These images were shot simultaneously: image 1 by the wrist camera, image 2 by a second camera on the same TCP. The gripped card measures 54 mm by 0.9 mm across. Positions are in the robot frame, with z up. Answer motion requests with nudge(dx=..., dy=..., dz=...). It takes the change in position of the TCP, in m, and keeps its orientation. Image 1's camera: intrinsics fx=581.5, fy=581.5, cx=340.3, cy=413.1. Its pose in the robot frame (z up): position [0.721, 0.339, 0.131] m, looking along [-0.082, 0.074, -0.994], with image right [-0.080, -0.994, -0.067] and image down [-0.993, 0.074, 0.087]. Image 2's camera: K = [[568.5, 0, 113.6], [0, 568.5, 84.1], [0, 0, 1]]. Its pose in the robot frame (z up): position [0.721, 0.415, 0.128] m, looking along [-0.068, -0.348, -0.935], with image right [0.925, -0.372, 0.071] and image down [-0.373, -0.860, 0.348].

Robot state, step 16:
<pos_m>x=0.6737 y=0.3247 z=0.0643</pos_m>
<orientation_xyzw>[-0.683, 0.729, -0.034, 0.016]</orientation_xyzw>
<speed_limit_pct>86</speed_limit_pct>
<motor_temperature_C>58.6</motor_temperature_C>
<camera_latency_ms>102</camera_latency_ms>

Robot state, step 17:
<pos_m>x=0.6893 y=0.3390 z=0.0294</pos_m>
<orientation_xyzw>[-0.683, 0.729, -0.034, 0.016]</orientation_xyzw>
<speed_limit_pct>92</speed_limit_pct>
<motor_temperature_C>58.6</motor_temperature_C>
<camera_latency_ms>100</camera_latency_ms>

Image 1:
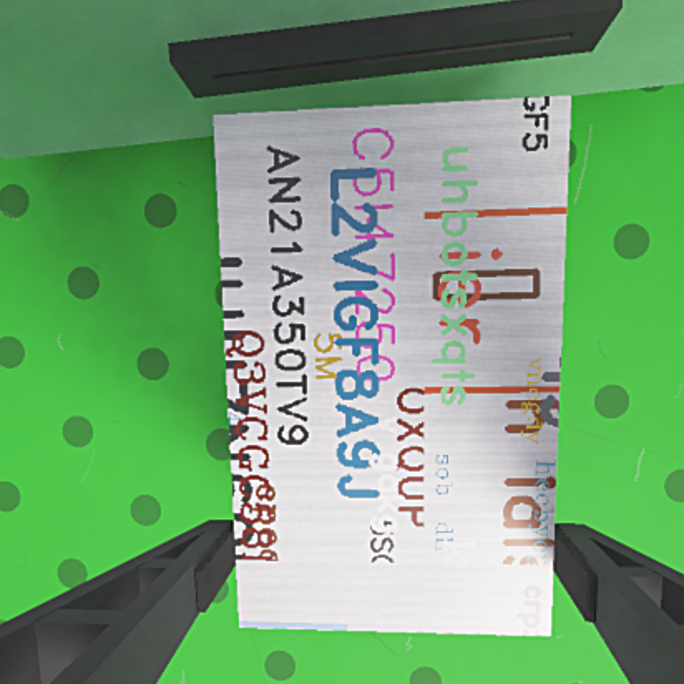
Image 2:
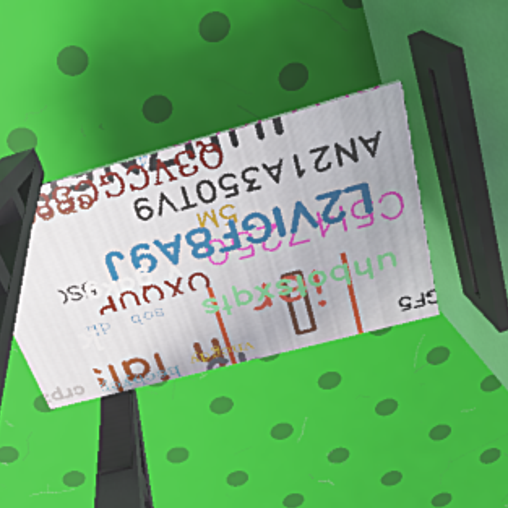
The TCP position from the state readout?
x=0.6893 y=0.3390 z=0.0294
